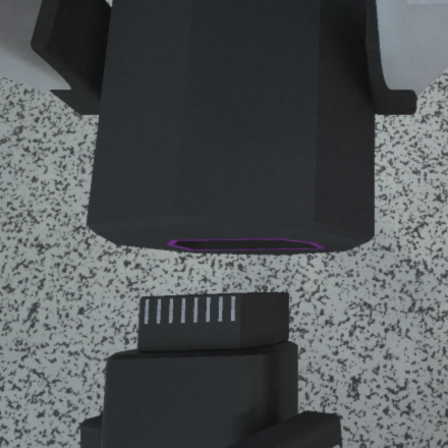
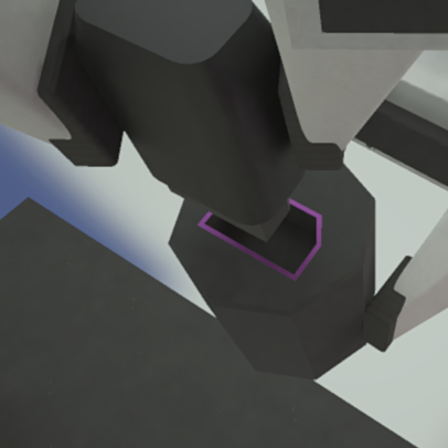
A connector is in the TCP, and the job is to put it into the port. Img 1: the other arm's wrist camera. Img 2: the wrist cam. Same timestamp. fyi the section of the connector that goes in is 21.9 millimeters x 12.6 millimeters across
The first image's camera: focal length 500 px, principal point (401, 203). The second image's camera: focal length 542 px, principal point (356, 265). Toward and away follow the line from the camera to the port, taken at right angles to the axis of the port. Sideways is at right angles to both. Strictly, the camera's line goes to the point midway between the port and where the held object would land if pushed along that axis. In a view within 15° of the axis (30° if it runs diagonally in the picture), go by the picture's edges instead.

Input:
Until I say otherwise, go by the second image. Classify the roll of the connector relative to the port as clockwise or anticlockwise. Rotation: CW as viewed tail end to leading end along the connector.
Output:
Anticlockwise
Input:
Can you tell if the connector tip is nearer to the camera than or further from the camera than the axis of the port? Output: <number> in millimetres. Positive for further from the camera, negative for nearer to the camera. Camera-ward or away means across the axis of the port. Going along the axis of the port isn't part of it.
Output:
4.0
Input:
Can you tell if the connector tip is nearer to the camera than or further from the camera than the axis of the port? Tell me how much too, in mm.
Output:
Further, 4.0 mm
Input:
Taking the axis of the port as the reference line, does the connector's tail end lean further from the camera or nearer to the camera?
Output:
Nearer
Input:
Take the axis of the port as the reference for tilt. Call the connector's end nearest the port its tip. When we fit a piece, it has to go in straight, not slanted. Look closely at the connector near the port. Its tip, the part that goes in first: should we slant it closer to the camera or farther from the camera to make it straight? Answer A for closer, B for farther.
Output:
A
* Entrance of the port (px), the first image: (243, 244)
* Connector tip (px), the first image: (210, 294)
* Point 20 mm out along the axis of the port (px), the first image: (236, 374)
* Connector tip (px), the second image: (237, 191)
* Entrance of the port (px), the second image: (267, 224)
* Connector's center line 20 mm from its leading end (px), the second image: (209, 121)
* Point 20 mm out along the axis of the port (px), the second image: (245, 162)
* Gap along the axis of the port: 7.9 mm
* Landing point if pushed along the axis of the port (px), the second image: (246, 213)
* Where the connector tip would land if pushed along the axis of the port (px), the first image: (213, 245)
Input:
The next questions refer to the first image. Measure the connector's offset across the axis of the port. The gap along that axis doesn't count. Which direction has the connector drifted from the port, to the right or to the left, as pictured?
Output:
It has drifted to the left.
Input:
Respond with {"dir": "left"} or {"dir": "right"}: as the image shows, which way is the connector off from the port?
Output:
{"dir": "left"}
